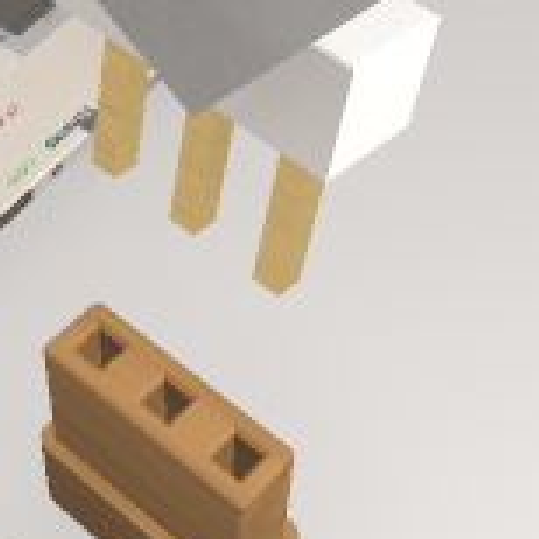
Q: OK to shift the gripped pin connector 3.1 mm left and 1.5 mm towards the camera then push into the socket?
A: Not yet. Swing the gripped pin connector's top 7° left and 8° towards the camera, pivoting on its bottom. Then make that move, and guide it straight in.
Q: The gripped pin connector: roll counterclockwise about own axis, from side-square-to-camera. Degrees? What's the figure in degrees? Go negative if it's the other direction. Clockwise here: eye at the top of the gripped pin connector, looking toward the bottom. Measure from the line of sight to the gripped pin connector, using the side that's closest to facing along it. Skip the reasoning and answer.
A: -36
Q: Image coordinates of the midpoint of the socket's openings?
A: [166, 397]
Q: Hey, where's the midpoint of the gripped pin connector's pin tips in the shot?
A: [192, 219]
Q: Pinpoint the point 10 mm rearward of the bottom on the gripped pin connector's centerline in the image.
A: [204, 149]
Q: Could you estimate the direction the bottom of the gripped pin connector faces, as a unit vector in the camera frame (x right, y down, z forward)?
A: [-0.14, 0.74, 0.66]
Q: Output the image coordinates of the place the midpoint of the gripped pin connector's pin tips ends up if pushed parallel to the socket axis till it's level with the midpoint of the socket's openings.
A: [190, 388]
